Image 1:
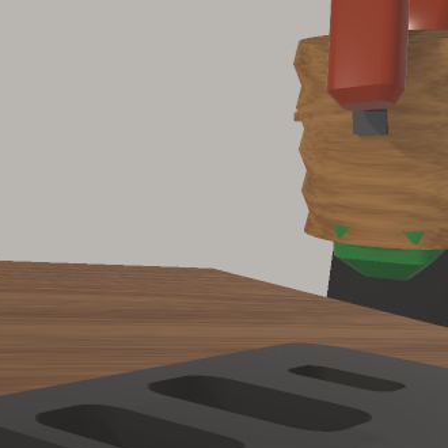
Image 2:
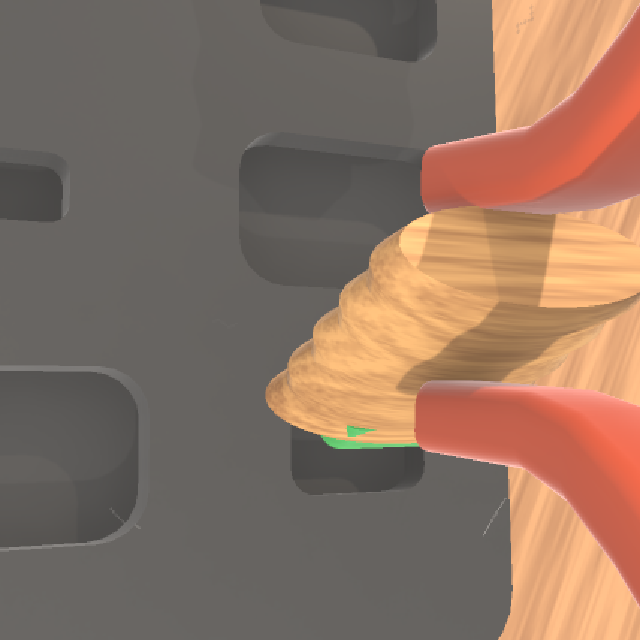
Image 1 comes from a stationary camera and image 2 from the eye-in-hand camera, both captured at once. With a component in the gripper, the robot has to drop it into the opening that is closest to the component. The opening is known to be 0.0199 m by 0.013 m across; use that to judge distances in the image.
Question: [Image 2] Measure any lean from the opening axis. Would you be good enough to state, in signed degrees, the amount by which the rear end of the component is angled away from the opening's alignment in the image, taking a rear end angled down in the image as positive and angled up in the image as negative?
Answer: -19°

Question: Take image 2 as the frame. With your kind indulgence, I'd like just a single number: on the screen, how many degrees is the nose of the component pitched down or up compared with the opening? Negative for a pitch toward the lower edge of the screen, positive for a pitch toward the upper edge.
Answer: -19°

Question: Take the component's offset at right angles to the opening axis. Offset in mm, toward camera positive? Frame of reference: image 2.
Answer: 6.2 mm

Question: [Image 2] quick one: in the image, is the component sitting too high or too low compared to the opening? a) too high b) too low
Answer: a

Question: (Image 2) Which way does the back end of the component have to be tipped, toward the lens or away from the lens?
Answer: Toward the lens
